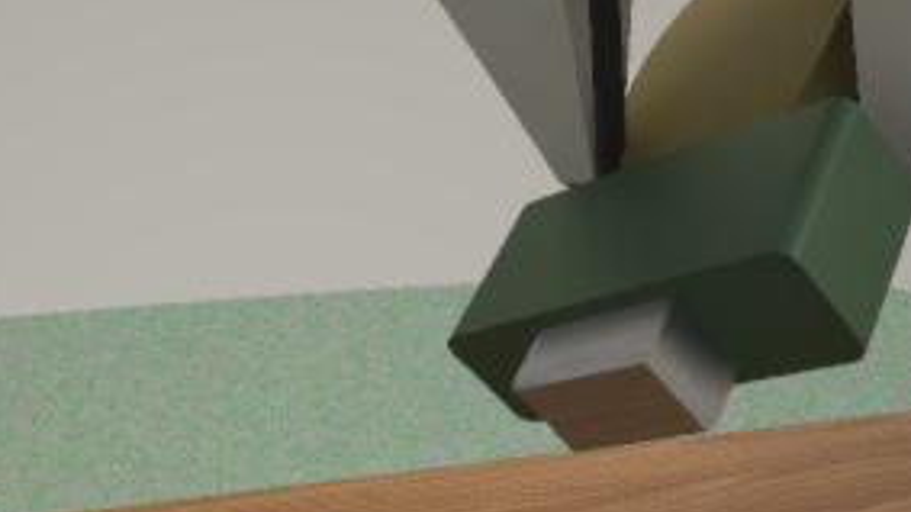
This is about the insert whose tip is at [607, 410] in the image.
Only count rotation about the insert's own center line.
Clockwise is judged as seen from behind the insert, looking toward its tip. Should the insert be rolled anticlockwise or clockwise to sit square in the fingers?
anticlockwise

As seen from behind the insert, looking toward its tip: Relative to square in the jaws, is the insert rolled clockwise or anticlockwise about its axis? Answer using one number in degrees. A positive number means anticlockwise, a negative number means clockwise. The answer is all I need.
-27.0

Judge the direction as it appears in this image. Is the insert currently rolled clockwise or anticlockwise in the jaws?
anticlockwise

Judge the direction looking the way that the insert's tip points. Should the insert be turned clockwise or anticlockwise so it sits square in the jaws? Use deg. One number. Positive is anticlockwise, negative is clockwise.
27.0
